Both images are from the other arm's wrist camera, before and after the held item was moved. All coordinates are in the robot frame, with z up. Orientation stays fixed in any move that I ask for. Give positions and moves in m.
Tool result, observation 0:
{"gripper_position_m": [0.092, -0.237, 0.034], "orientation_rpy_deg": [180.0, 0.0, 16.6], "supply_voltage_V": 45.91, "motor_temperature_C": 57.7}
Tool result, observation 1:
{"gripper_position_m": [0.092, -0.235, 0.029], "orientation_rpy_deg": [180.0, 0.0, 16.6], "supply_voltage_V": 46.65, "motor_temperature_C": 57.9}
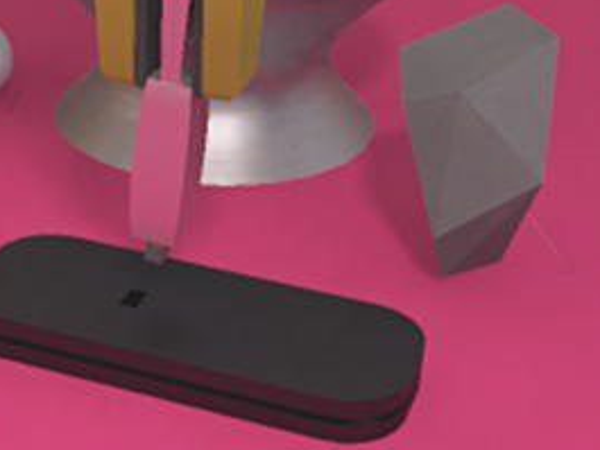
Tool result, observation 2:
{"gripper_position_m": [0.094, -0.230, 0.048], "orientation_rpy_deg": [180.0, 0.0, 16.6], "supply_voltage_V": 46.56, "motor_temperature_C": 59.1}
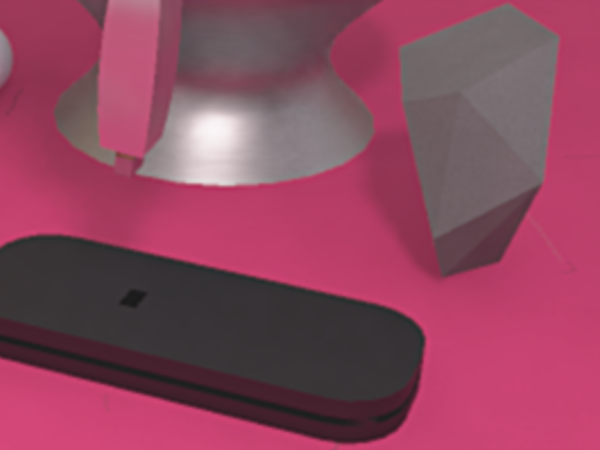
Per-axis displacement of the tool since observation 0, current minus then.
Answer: [0.002, 0.007, 0.014]

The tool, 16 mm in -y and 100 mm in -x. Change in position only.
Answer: [-0.100, -0.016, 0.000]
